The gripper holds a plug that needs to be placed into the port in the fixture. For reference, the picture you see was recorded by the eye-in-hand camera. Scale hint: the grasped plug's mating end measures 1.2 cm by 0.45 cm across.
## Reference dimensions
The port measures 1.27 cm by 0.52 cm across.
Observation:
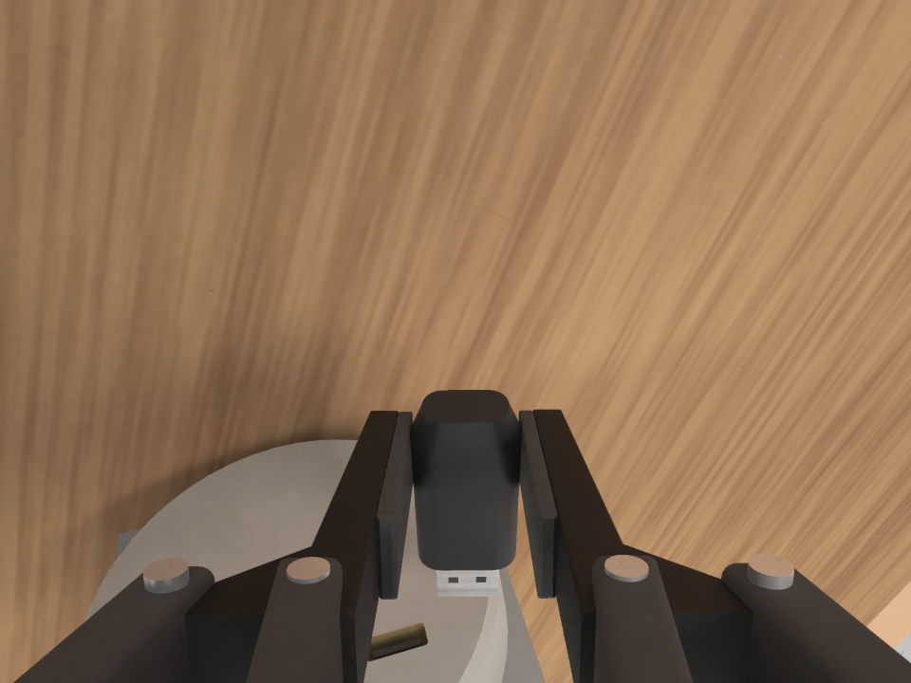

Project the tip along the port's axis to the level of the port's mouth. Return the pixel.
(473, 613)

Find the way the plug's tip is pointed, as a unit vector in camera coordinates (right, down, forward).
[0.01, 0.78, 0.62]

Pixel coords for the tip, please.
(467, 587)

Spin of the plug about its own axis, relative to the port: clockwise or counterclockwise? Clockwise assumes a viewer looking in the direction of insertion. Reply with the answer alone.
clockwise

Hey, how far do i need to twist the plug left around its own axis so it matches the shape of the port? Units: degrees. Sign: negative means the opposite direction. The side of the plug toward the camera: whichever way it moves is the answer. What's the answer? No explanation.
-13

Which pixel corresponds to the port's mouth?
(395, 641)

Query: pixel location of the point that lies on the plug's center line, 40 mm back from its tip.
(465, 445)

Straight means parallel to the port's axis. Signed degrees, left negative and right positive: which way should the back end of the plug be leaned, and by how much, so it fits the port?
-7°

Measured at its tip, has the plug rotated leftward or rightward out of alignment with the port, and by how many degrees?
Leftward, 7°

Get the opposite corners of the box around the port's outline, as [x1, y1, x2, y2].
[363, 621, 428, 662]

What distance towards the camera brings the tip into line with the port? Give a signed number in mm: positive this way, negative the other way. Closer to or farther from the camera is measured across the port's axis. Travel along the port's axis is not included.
0.5
